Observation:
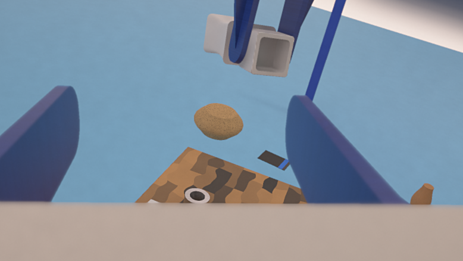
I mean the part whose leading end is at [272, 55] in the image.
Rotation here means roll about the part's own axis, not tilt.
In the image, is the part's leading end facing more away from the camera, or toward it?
toward
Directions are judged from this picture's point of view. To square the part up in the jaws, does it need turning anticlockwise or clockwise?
clockwise
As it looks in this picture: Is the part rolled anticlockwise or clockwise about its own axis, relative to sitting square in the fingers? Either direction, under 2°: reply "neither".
anticlockwise
